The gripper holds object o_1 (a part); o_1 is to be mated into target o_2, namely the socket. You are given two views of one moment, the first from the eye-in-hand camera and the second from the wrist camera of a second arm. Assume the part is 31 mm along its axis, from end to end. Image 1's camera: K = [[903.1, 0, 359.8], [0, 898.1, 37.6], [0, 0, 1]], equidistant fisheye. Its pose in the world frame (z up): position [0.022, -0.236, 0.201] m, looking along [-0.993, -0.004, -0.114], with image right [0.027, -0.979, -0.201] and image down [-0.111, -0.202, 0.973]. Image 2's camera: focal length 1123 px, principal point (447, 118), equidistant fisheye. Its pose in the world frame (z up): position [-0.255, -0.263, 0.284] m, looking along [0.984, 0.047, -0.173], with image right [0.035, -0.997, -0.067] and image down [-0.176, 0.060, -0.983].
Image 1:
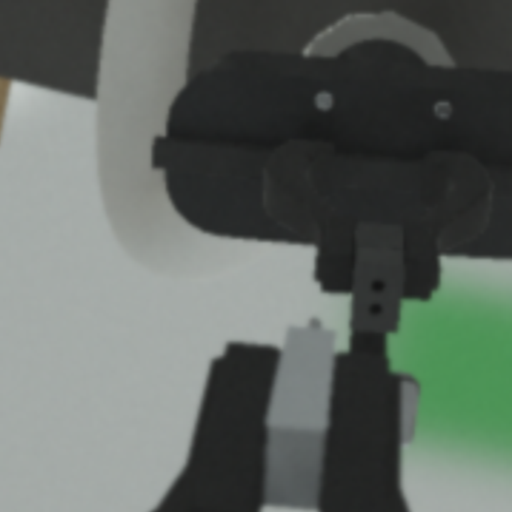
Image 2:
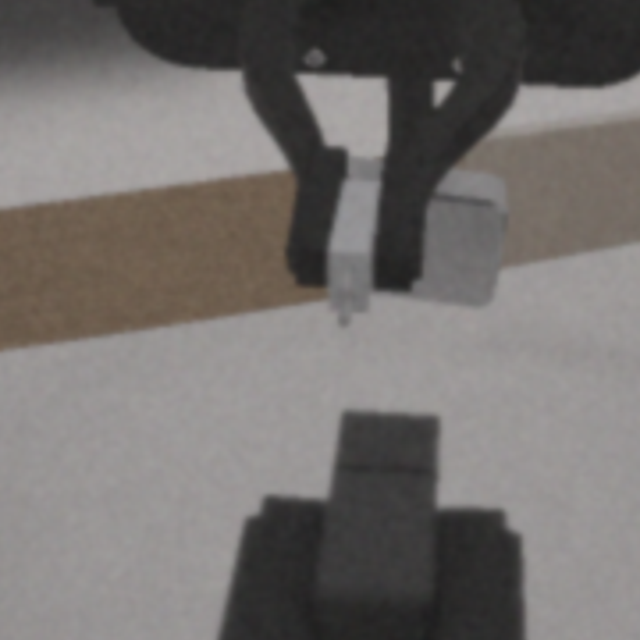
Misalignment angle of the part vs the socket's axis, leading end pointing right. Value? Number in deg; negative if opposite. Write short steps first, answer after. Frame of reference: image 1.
Leading end at (313, 340)
30 mm back along its center line: (294, 464)
If it were straight, that would be at (294, 464)
The difference has a component of 0.0 px right
At about 9.57 px/mm, that's 0.0 / 9.57 = 0.0 mm
Its rear end leans asin(0.0 / 30) = 0° that way
Answer: 0

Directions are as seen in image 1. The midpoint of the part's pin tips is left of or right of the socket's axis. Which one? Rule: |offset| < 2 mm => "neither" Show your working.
Leading end at (313, 340), socket at (376, 298)
Gap along the axis ≈ 52.5 mm
Pushed straight in, it lands at (332, 216)
Its miss has a component of 50.0 px left
Scale that way ≈ 5.22 px/mm
Offset = 50.0 / 5.22 = 9.6 mm
Answer: left

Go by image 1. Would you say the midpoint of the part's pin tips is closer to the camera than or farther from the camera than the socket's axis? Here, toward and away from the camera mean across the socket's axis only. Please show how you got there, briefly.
Image 1: leading end at (313, 340), socket at (376, 298)
Image 2: leading end at (344, 308), socket at (389, 468)
Let g be the gap along the axis, d the offset away from image 1's camera, and s the offset to the right in image 1
s ≈ -9.6 mm
In image 1 it looks 5.9 mm out along the axis: 0.41 g + 0.91 d + 0.06 s = 5.9
In image 2 it looks 22.9 mm out along the axis: 0.67 g + 0.74 d + 0.03 s = 22.9
Solving: g = 53.2 mm, d = -16.9 mm
Answer: closer
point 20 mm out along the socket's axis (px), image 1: (376, 344)
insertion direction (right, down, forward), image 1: [0.02, -0.13, 0.99]
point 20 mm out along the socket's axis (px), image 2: (400, 353)
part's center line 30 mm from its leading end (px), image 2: (361, 211)
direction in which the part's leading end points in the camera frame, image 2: [-0.02, 0.41, -0.91]
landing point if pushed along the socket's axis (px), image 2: (298, 568)

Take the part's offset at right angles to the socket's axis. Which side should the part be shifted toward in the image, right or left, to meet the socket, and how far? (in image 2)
Right, 8.1 mm

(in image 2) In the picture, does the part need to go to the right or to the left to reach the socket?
It needs to go to the right.
